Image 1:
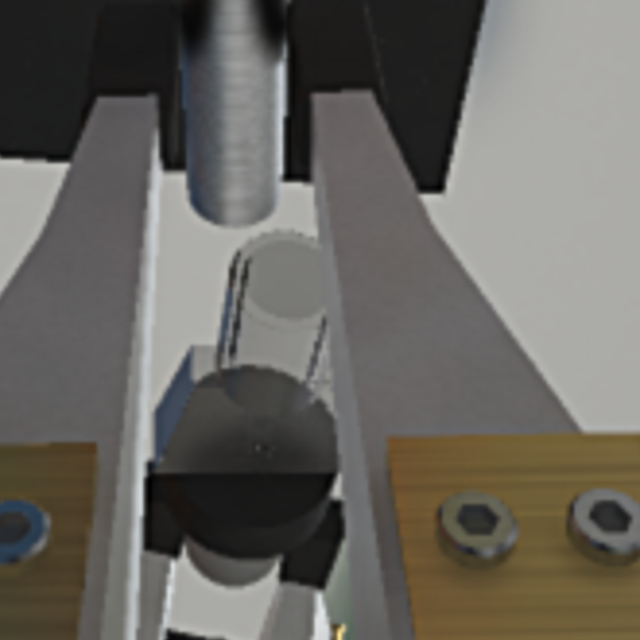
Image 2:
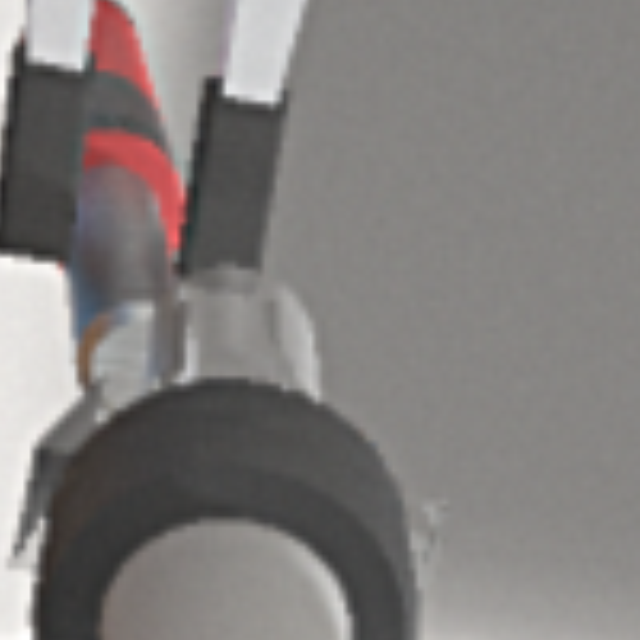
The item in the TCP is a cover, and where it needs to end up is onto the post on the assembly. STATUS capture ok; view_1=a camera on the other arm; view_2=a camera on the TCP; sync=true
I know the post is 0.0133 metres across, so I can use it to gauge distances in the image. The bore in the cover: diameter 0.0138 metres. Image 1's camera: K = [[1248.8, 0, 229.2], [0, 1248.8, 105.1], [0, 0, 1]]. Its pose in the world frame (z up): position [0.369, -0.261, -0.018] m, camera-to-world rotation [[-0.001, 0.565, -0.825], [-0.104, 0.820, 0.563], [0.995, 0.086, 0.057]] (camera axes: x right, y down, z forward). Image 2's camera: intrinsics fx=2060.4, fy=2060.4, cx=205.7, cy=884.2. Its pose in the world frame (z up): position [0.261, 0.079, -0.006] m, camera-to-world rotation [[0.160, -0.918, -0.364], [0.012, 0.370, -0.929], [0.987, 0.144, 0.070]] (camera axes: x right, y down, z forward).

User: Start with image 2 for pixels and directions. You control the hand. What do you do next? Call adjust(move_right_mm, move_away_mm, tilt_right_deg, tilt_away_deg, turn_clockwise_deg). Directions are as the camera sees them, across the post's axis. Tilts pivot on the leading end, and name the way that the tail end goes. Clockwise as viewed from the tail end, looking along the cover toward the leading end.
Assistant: adjust(-9.9, 3.0, 6, 1, 0)
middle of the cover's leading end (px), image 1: (289, 278)
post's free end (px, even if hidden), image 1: (234, 199)
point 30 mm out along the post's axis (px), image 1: (235, 321)
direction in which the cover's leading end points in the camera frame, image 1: [0.09, -0.68, -0.73]
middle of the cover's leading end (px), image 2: (228, 351)
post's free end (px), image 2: (137, 368)
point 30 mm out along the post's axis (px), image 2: (156, 474)
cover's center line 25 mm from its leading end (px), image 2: (227, 444)
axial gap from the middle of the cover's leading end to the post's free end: 1.00 cm
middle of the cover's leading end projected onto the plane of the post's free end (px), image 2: (219, 320)
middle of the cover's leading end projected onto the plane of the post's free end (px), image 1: (291, 235)

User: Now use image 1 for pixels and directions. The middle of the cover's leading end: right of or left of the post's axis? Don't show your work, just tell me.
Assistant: right
